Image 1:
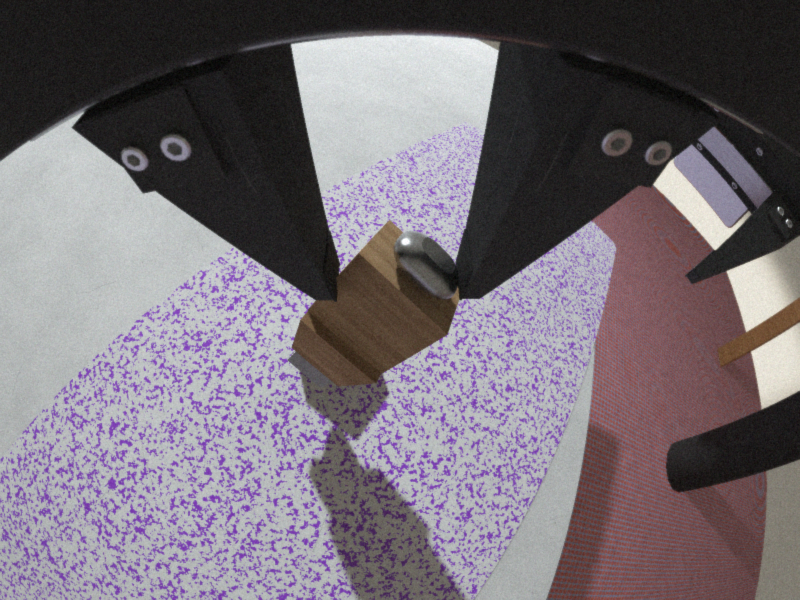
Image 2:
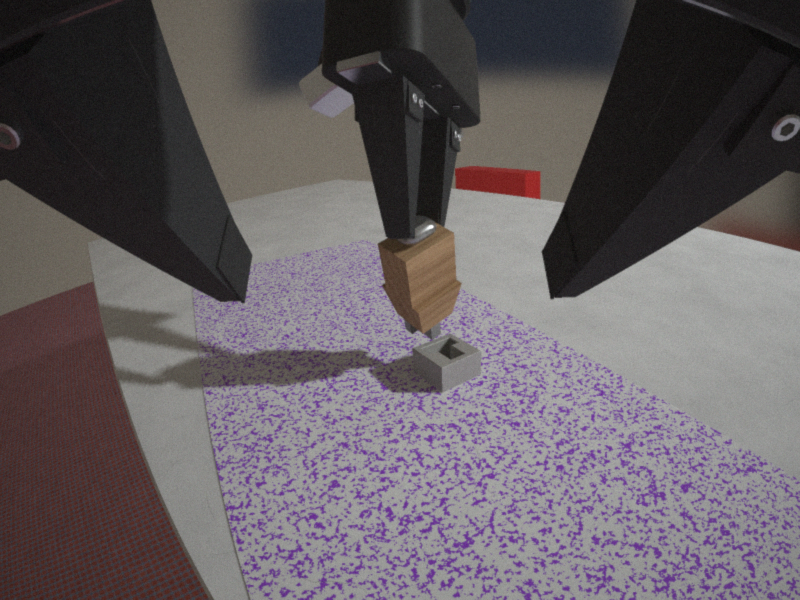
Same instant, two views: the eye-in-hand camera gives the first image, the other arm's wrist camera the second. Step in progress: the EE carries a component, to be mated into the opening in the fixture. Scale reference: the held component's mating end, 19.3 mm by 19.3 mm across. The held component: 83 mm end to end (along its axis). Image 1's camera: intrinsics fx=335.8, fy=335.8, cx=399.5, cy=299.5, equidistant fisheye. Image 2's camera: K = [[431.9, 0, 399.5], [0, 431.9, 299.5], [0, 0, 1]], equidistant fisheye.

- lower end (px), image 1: (313, 359)
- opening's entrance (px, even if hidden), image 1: (340, 333)
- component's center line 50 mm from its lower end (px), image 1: (374, 308)
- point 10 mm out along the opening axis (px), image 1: (343, 324)
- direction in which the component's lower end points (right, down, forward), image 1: [-0.61, 0.48, 0.63]
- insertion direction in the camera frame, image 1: [-0.31, 0.48, 0.82]
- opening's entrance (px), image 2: (446, 349)
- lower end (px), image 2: (426, 329)
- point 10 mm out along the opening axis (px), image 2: (446, 335)
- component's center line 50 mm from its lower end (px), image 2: (419, 270)
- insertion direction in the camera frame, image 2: [0.07, 0.92, 0.39]
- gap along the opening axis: 5.2 mm
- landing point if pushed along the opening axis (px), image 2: (426, 336)
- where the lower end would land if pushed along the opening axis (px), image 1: (313, 363)

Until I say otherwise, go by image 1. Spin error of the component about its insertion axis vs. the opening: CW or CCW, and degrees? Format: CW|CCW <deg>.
CCW 5

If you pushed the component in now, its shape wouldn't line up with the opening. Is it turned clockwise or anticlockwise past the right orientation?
It's turned anticlockwise past it.

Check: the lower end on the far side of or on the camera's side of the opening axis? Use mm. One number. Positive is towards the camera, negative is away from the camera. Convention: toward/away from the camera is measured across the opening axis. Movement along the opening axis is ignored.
19.7

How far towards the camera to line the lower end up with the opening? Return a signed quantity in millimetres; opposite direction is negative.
-19.7

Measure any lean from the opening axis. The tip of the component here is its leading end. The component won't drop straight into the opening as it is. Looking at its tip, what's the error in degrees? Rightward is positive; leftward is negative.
-18°

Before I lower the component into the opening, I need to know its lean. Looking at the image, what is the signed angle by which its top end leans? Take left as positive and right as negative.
-18°

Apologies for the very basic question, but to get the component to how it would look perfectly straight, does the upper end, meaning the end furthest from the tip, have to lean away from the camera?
No

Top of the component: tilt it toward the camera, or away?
Toward
